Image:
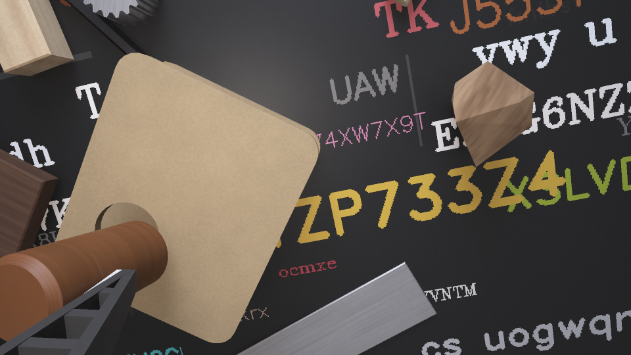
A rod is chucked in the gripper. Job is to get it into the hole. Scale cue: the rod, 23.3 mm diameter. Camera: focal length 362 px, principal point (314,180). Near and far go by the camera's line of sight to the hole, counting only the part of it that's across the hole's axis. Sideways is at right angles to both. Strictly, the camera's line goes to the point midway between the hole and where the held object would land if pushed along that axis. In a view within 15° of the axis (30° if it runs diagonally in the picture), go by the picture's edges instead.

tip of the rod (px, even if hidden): (141,251)
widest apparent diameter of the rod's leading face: 54 px
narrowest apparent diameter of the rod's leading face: 47 px
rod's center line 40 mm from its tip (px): (36,295)
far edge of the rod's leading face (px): (122,264)
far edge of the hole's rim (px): (102,251)
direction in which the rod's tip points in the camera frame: [0.19, -0.08, 0.98]
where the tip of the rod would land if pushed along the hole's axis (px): (144,249)
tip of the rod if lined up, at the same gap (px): (124,236)
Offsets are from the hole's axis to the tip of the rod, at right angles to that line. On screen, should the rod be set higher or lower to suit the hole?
higher
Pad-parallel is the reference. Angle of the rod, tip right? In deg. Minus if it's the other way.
+8.4
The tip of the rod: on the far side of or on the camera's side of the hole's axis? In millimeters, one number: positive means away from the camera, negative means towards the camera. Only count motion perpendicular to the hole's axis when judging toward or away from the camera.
-1.9
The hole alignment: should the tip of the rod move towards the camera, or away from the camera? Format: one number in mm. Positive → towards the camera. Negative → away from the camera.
-1.9
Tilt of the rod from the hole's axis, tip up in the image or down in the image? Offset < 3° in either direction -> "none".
down
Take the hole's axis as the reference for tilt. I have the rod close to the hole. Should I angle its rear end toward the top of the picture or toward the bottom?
Bottom
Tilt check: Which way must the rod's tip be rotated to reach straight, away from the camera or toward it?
The tip must be rotated 3.9° away from the camera.
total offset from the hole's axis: 8.3 mm
